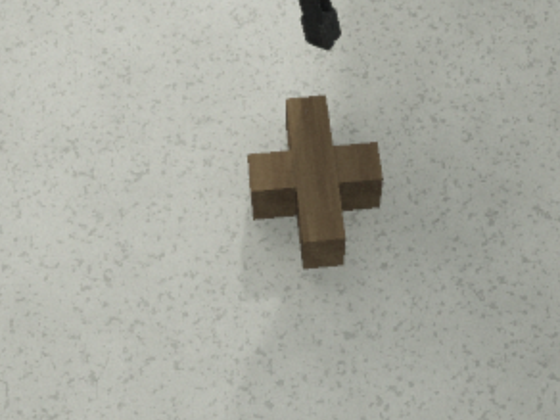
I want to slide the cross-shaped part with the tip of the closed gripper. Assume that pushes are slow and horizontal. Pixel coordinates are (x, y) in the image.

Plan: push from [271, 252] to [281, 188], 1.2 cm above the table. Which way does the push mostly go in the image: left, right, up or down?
up

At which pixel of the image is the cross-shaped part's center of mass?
[314, 181]

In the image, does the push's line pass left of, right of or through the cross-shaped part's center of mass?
Left of it

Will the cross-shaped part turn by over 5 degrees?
Yes
